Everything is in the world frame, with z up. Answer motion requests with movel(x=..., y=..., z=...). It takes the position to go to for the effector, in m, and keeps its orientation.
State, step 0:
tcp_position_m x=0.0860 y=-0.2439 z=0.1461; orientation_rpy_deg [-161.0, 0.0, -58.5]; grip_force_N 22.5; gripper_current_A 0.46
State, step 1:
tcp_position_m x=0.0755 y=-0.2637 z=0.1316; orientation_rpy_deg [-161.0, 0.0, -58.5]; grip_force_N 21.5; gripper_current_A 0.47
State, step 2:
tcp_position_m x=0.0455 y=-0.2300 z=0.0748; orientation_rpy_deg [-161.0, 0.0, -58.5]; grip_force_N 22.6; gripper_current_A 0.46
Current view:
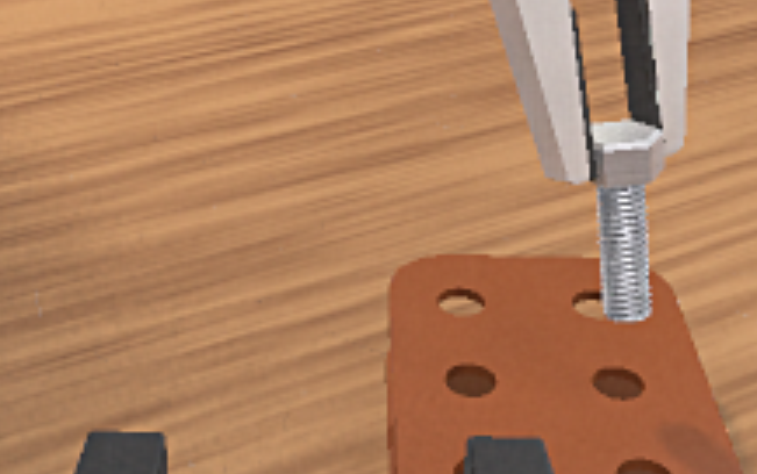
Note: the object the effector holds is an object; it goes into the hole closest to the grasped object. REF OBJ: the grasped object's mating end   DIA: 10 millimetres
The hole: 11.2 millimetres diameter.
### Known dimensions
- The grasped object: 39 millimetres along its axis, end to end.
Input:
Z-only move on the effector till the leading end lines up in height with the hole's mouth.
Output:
movel(x=0.0455, y=-0.2300, z=0.0554)

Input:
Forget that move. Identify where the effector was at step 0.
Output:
x=0.0860 y=-0.2439 z=0.1461
